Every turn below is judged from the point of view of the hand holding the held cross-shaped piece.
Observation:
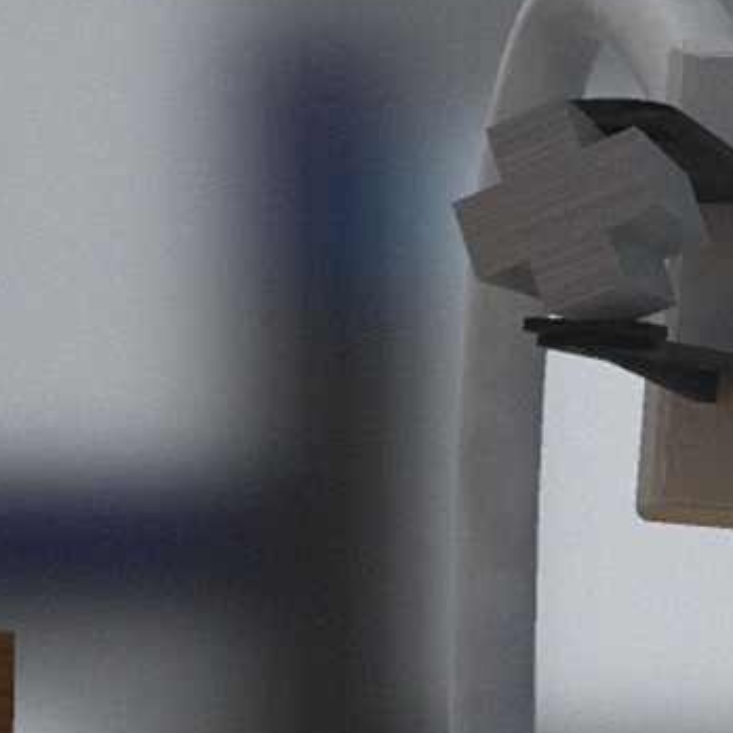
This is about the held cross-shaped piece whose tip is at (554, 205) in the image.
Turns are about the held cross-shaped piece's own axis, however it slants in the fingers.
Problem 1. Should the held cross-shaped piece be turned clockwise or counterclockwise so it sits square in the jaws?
Counterclockwise

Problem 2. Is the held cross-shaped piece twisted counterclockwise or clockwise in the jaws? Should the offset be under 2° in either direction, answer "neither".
Clockwise

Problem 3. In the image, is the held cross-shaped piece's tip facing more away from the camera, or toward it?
Toward
